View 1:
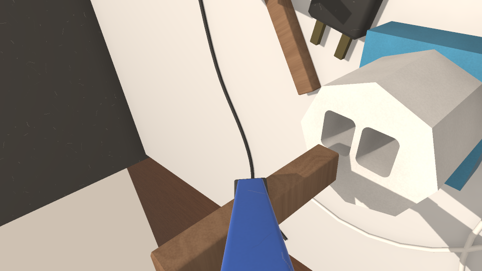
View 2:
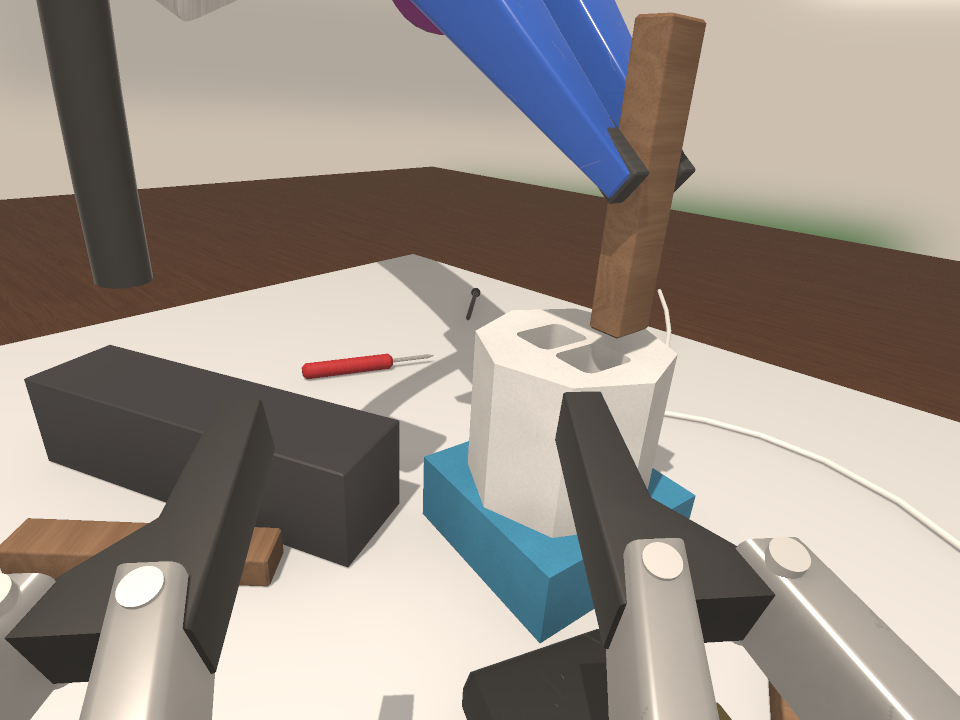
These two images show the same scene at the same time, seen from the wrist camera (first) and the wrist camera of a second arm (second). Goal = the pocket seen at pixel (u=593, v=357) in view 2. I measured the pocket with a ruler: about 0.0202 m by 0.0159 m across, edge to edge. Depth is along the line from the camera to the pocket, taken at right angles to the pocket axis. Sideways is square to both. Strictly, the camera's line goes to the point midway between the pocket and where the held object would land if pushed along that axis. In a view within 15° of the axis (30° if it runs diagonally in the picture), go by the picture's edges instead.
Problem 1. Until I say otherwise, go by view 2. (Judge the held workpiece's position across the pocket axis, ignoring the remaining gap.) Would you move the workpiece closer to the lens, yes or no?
Yes
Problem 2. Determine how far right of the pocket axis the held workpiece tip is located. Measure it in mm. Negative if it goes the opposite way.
6.2
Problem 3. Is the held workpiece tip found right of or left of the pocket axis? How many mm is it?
right, 6.2 mm
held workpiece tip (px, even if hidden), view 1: [327, 161]
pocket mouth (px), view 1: [337, 133]
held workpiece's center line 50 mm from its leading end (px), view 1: [247, 219]
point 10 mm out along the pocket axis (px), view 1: [323, 142]
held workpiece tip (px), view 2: [618, 328]
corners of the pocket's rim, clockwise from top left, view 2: [551, 354], [597, 342], [635, 360], [588, 375]
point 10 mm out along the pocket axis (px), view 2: [597, 327]
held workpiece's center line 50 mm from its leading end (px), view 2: [646, 163]
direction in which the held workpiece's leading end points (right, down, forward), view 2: [-0.06, 0.91, 0.42]
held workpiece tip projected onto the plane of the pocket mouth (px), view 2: [615, 347]
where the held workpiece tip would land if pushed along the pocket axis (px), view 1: [336, 155]
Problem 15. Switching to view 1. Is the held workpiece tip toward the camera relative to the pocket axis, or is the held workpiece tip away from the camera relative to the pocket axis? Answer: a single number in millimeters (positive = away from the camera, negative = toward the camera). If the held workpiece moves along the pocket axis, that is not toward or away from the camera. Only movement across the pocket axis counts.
8.8
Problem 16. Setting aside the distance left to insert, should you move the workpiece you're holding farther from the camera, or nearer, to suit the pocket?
Nearer
